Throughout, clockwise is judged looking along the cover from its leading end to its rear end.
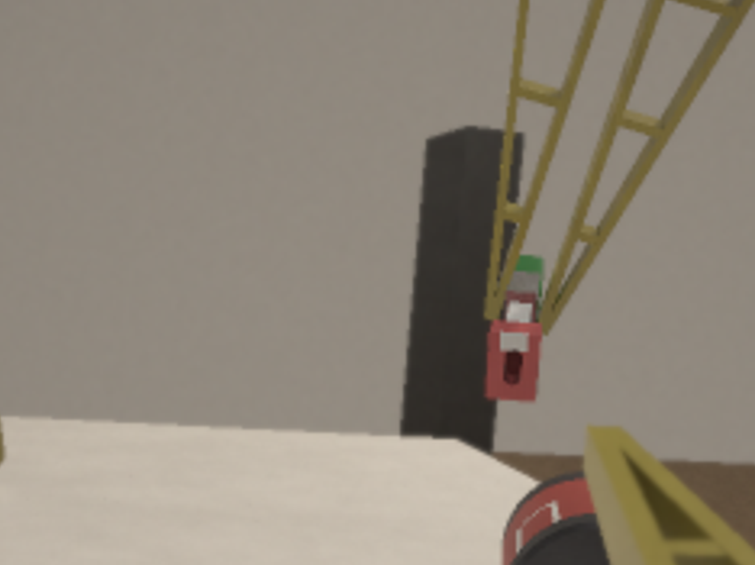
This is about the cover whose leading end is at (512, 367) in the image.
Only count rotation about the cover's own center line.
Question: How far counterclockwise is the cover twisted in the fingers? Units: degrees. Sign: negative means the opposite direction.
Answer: 13
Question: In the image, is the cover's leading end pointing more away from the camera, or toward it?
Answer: Toward
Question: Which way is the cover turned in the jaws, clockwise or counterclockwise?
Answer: Counterclockwise
